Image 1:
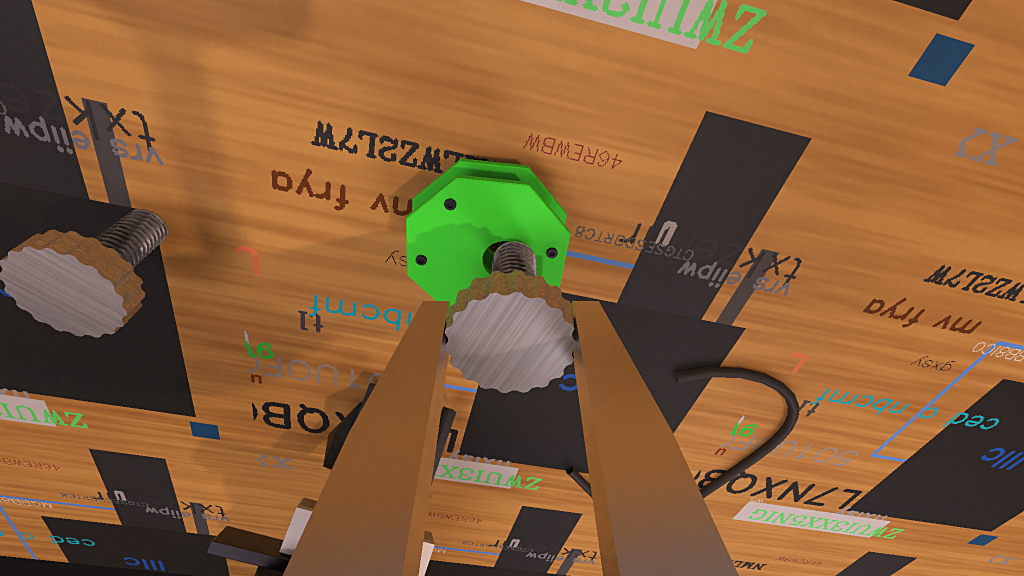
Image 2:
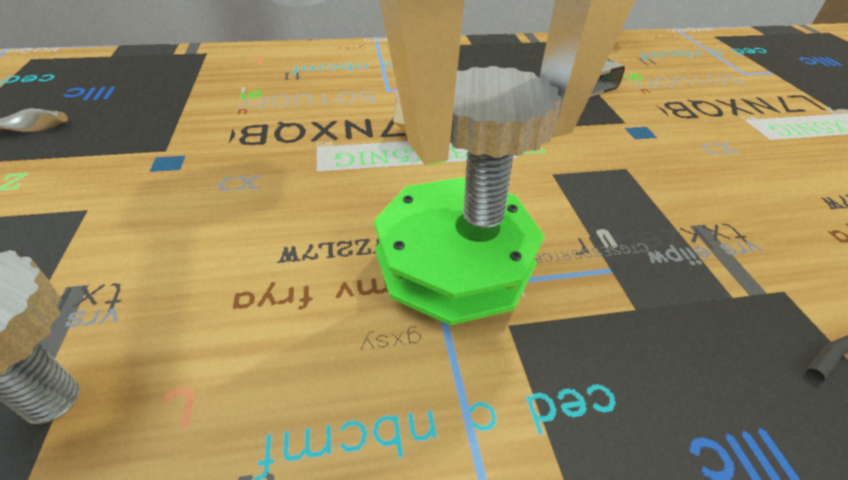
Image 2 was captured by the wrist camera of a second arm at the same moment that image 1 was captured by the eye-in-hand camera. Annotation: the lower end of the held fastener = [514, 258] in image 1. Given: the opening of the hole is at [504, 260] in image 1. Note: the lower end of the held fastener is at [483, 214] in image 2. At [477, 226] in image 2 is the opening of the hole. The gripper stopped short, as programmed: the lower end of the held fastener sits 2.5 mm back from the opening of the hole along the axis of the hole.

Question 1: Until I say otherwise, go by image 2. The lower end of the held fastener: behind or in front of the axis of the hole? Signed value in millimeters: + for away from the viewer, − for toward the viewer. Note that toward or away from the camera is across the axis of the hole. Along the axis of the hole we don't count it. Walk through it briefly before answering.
Image 2: leading end at [483, 214], hole at [477, 226]
Image 1: leading end at [514, 258], hole at [504, 260]
Let g be the gap along the axis, d the offset away from image 2's camera, and s the offset to the right in image 2
s ≈ 1.6 mm
In image 2 it looks 4.6 mm out along the axis: 0.75 g + 0.66 d = 4.6
In image 1 it looks -0.7 mm out along the axis: 0.54 g - 0.71 d + 0.45 s = -0.7
Solving: g = 2.6 mm, d = 4.0 mm
Answer: 4.0
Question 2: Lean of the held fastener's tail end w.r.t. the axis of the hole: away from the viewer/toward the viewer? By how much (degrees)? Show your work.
Leading end at [483, 214]
30 mm back along its center line: [490, 145]
If it were straight, that would be at [494, 146]
The difference has a component of 0.3 px away from the viewer
At about 1.62 px/mm, that's 0.3 / 1.62 = 0.2 mm
Its tail end leans asin(0.2 / 30) = 0° that way
Answer: 0°
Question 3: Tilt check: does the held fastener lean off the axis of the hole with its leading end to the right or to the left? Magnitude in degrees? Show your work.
Leading end at [483, 214]
30 mm back along its center line: [490, 145]
If it were straight, that would be at [494, 146]
The difference has a component of 3.8 px to the left
At about 3.03 px/mm, that's 3.8 / 3.03 = 1.3 mm
Its tail end leans asin(1.3 / 30) = 2° that way, so its leading end points to the right
Answer: right, 2°
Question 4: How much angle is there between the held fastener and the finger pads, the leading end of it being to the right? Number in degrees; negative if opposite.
2
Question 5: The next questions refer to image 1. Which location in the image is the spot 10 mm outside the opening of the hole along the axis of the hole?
[504, 275]
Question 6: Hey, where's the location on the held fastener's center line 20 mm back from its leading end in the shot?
[513, 289]
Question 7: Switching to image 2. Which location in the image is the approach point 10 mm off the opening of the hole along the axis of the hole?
[480, 205]
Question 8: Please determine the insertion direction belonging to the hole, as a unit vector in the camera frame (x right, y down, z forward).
[-0.03, 0.72, 0.69]
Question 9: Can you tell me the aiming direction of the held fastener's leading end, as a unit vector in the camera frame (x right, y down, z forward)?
[0.01, 0.73, 0.68]
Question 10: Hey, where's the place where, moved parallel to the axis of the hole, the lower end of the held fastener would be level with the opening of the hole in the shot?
[482, 219]
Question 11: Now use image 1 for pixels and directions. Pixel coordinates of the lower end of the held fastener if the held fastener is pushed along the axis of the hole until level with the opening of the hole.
[514, 255]
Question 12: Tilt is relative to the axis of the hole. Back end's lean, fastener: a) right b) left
b
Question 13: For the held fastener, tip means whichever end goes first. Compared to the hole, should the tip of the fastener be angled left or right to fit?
Left.
